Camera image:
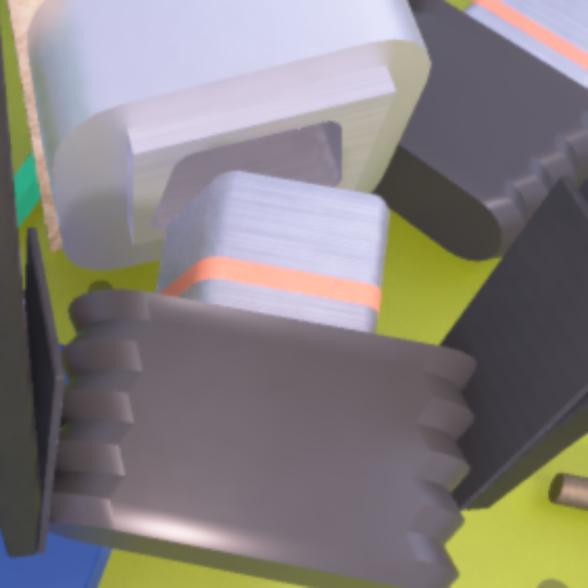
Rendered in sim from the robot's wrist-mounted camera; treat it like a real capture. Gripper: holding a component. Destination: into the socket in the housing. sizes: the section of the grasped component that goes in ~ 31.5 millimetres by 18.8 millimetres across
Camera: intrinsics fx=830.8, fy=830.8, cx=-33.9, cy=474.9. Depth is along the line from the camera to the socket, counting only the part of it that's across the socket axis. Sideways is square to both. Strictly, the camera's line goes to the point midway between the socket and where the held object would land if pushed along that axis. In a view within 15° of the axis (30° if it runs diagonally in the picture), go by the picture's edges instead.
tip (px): [283, 214]
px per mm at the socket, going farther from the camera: 3.4
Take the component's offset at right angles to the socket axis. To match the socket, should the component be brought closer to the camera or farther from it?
Farther
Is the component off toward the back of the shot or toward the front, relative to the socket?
Toward the front
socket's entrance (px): [250, 176]
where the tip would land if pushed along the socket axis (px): [263, 147]
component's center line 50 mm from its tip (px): [236, 540]
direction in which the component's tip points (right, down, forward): [0.20, -0.96, 0.18]
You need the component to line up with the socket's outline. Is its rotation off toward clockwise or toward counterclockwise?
It's off toward clockwise.
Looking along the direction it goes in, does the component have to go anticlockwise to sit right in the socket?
Yes
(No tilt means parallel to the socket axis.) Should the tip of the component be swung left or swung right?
It should be swung left.
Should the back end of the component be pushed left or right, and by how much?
Right, 20.7°
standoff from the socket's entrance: 12 mm
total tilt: 20.8°
